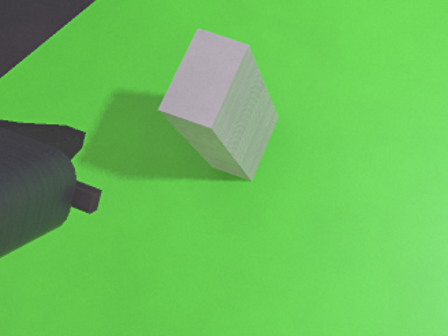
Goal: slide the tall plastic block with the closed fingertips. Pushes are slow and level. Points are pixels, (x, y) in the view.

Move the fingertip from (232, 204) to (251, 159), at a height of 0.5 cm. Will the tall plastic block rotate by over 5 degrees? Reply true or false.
true

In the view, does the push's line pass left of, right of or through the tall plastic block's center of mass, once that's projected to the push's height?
Right of it

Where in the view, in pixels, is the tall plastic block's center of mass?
(228, 114)
